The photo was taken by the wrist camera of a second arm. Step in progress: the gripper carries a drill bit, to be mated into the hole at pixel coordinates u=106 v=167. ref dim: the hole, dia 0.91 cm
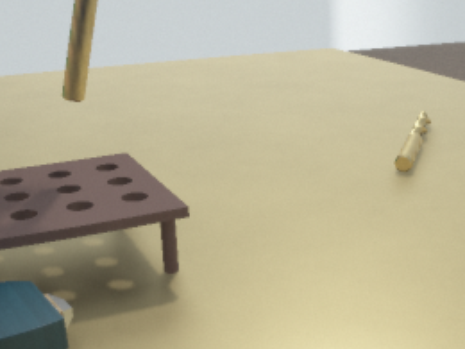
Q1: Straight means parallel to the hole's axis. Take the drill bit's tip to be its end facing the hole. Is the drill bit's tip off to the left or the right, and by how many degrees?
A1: The left, 12°
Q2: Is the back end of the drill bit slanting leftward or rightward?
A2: It slants rightward.
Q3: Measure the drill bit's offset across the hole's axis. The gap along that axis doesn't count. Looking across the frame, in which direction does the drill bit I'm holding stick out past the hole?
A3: To the left.
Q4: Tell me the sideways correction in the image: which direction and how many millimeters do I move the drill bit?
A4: Right, 10.5 mm
